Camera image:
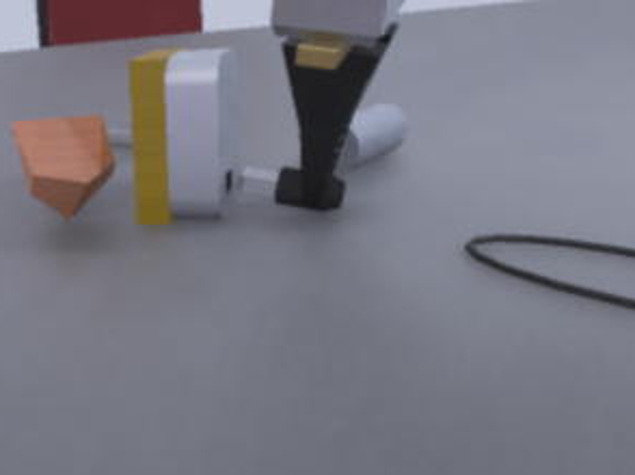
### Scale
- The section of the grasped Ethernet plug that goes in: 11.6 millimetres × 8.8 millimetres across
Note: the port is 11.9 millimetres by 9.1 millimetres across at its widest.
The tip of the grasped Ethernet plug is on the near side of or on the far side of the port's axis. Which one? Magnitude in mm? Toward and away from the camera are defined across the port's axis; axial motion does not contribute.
Can't tell exactly from this view: somewhere between 10.0 mm to the near side and 8.0 mm to the far side. I'd look again from closer, or from another side.
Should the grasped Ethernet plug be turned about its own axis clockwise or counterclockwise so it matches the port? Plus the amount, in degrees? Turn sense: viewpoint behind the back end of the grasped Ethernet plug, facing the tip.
Can't tell exactly from this view: somewhere between 17.0° clockwise and 17.0° counterclockwise. I'd look again from closer, or from another side.
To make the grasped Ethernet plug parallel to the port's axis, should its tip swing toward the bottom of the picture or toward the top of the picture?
Down
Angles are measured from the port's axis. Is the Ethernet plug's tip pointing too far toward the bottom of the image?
No
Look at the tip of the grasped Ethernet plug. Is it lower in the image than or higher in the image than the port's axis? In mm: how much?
0.6 mm higher
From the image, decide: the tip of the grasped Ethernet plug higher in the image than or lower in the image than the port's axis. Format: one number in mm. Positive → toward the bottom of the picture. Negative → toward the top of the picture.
-0.6
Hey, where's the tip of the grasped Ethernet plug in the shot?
(241,179)
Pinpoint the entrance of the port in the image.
(228,180)
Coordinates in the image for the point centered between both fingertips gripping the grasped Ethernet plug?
(314,200)
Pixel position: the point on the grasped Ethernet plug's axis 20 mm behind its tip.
(291,186)
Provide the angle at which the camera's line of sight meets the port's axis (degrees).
78.7
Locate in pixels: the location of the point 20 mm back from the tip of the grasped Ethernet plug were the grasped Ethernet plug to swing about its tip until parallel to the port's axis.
(292,178)
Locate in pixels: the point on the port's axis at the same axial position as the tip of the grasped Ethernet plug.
(240,180)
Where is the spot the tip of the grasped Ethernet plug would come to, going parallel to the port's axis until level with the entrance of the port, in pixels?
(230,179)
